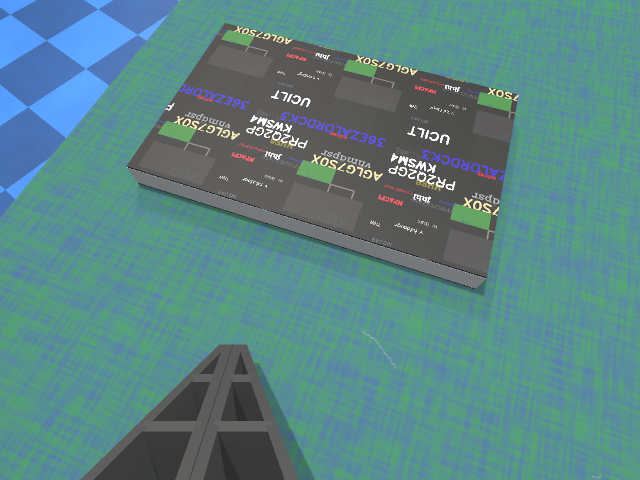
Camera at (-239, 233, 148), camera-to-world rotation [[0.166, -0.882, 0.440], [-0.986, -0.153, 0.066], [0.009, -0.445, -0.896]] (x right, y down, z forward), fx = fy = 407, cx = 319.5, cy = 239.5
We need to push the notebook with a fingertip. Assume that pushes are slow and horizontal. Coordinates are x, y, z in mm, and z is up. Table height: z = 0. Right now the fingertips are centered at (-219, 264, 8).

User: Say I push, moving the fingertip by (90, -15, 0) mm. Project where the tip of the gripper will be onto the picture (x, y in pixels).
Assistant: (323, 154)

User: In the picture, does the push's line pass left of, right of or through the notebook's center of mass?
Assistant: Through it

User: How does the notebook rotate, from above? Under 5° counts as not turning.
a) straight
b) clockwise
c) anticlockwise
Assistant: a
